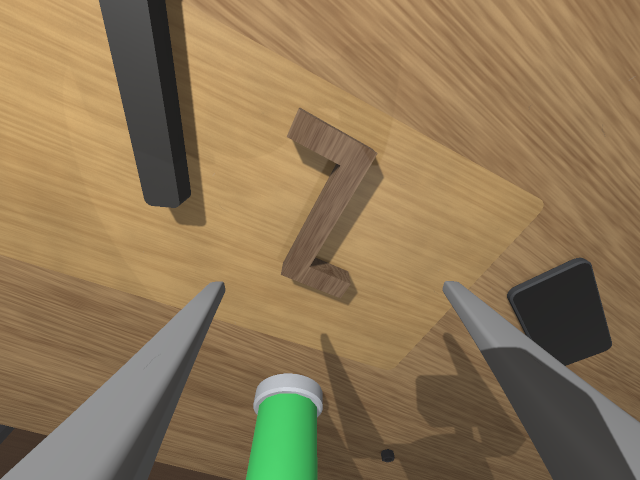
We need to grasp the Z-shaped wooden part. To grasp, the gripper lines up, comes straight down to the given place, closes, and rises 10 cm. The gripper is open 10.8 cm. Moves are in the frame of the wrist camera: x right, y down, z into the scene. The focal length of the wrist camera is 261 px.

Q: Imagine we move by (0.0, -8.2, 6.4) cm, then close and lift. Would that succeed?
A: Yes

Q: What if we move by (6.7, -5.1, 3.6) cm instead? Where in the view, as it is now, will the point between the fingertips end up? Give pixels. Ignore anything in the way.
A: (437, 194)

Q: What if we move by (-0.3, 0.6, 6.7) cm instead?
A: (325, 277)
